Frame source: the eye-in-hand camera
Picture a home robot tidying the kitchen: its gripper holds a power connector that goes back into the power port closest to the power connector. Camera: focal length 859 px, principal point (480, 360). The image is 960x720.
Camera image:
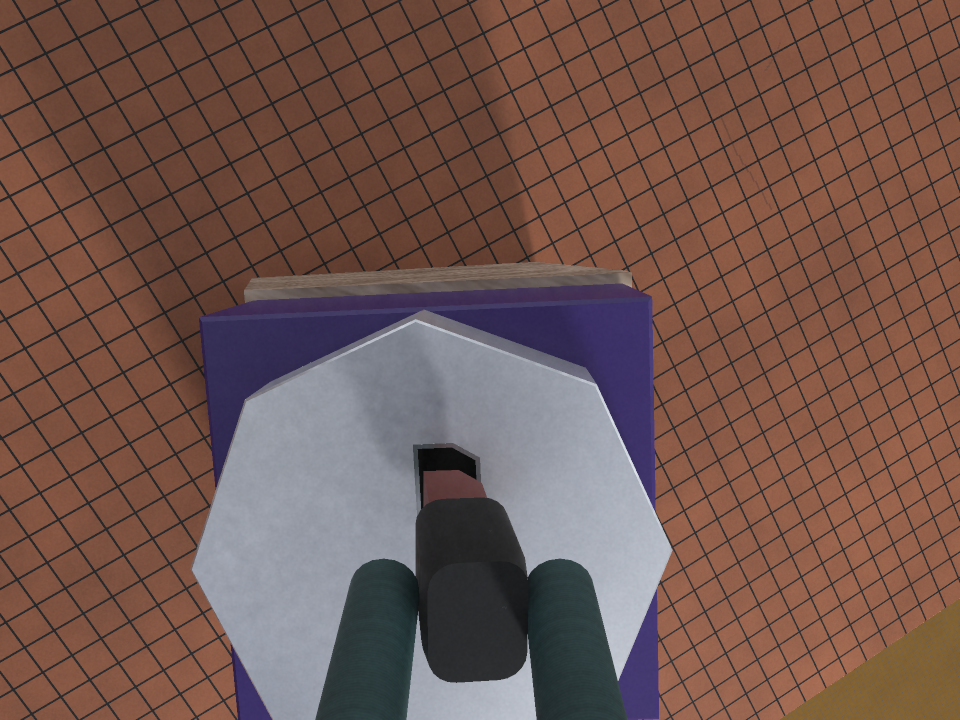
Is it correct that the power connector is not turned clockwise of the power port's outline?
No
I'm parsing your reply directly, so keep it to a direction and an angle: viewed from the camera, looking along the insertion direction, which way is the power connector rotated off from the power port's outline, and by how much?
clockwise 3°
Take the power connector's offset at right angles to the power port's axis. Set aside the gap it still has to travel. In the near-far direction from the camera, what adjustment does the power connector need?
Move it nearer the camera.
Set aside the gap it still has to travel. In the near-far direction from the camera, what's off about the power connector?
It's too far from the camera.
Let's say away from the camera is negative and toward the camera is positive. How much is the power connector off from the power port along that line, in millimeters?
-1.8 mm
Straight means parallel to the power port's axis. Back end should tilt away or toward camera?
toward
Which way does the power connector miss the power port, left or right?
right
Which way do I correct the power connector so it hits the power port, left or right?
left
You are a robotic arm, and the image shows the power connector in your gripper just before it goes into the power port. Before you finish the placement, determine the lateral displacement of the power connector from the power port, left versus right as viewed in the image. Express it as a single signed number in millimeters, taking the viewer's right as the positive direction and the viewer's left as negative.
+1.5 mm
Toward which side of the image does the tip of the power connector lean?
Left
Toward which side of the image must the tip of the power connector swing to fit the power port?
Right
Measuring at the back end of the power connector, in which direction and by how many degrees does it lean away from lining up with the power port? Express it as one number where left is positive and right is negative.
-8°
